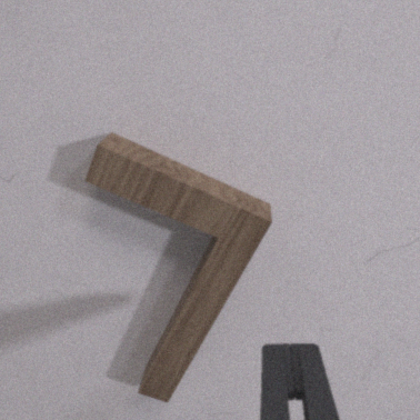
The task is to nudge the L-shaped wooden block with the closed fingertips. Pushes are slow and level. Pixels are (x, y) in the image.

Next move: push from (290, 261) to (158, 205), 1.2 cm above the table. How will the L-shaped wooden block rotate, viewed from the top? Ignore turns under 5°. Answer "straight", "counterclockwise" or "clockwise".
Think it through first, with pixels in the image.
In the image, it goes mostly left.
The center of mass is at (189, 269). Projected to the push's height, it's at (188, 274).
The push's line passes above the center of mass.
Pushing left, above the center of mass, turns it counterclockwise.
Answer: counterclockwise
